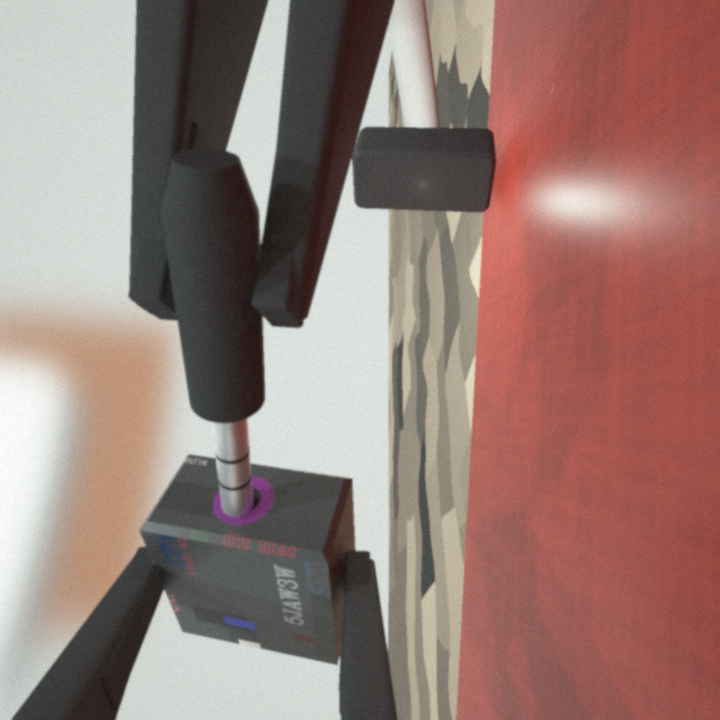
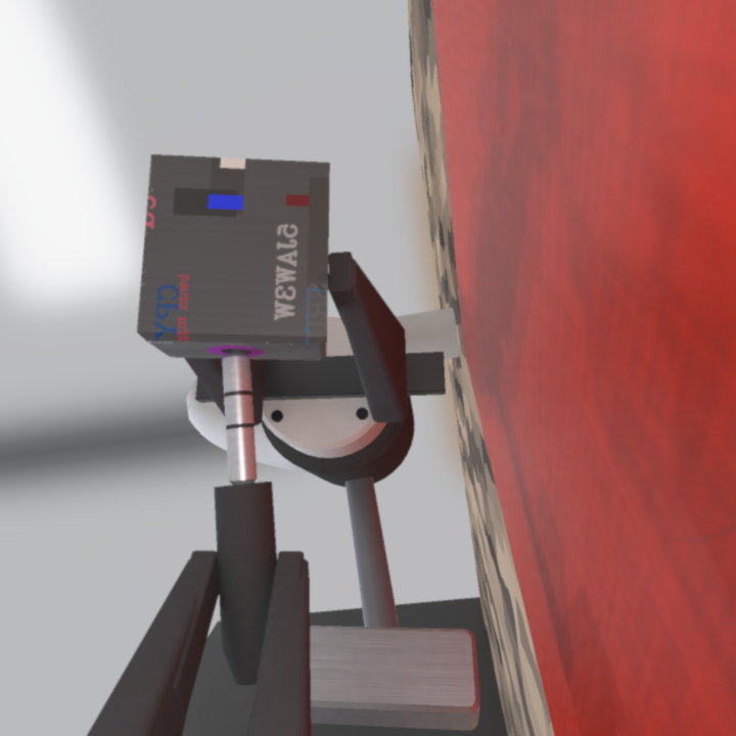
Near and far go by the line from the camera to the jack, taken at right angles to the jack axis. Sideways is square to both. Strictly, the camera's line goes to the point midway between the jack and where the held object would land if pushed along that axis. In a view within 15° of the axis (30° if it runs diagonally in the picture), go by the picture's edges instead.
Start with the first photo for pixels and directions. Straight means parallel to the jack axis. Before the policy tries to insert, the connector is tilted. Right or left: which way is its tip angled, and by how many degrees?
Left, 5 degrees
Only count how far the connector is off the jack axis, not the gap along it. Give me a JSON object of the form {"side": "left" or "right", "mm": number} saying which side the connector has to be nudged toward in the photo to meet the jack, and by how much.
{"side": "right", "mm": 2}
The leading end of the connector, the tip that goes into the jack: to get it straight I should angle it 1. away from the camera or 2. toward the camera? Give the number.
2
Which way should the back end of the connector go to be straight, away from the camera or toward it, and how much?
Away from the camera, 3 degrees.
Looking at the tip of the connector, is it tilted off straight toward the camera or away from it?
Away
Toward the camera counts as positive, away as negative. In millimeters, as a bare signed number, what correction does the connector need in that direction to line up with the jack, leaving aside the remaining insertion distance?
-2
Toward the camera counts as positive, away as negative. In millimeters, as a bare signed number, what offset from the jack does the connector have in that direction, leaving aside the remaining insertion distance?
2
